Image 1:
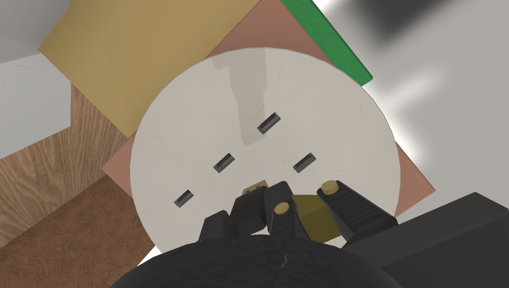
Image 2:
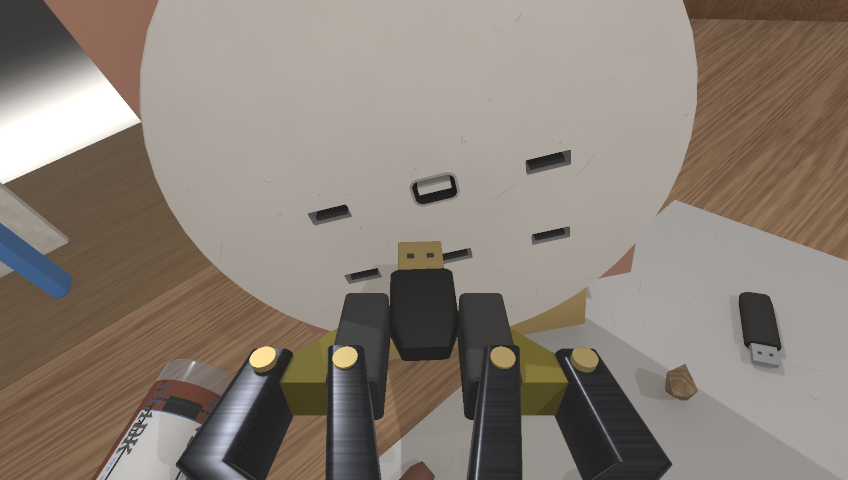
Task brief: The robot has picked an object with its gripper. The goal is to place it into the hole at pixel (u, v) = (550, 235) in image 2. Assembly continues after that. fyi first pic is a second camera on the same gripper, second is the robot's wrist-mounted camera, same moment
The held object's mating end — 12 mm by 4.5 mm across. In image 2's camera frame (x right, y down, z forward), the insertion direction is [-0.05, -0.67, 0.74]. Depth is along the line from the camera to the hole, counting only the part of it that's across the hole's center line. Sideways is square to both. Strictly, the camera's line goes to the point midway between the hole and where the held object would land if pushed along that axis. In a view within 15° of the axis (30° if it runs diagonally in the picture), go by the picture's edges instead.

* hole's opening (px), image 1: [183, 198]
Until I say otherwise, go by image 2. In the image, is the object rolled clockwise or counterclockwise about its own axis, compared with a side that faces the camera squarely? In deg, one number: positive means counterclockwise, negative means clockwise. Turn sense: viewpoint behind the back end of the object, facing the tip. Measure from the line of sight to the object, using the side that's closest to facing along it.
-2
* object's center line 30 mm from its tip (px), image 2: [425, 339]
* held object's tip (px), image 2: [419, 246]
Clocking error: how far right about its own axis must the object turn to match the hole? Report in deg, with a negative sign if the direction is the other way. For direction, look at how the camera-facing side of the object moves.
-14
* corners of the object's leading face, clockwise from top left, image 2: [398, 241], [440, 240], [440, 251], [398, 253]
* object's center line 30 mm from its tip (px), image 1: [249, 221]
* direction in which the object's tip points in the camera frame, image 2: [-0.05, -0.69, 0.73]
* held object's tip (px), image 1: [256, 188]
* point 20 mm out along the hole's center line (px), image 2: [571, 281]
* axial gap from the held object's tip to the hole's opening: 12 mm
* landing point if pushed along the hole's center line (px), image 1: [257, 179]
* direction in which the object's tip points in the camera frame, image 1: [0.08, -0.21, 0.97]
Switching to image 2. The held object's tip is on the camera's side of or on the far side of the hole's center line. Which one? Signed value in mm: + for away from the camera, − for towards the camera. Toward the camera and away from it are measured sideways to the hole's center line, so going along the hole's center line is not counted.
-21
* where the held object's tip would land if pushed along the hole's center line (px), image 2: [418, 220]
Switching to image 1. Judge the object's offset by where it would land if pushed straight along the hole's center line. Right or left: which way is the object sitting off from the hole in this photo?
right
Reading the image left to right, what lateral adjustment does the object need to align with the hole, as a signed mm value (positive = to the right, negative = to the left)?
-31 mm
